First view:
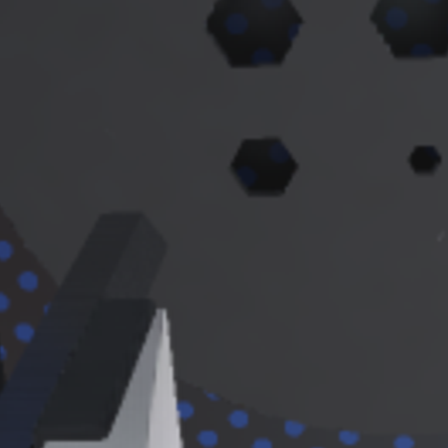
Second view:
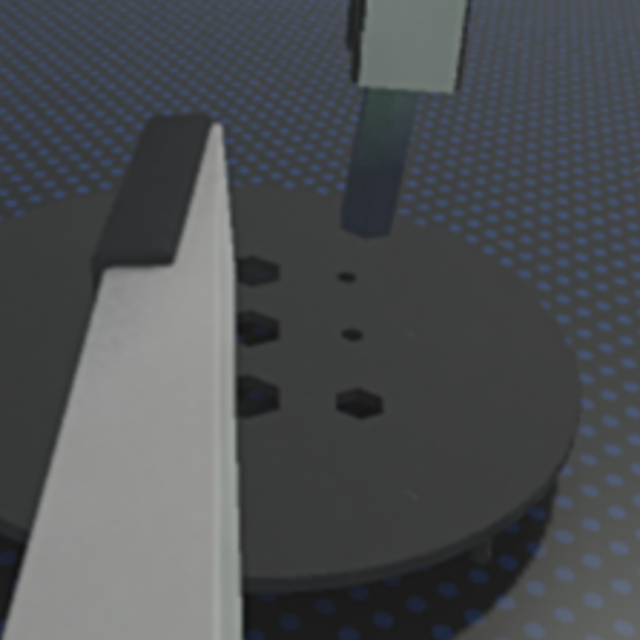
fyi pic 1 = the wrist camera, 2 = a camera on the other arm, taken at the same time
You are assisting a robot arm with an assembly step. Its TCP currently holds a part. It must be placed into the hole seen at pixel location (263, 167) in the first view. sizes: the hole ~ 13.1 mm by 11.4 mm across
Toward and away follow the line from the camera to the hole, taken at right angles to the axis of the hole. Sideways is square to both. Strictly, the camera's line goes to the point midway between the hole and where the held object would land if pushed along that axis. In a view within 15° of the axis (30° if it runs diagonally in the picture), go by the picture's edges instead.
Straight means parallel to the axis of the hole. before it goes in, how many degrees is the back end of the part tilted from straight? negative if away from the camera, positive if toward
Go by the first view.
-5°

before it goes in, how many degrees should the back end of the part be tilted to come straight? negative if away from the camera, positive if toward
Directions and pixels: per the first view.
+5°

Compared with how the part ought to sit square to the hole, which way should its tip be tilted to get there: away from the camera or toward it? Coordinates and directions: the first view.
Away from the camera

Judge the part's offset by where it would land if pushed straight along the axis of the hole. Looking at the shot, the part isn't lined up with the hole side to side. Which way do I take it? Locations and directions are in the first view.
Right
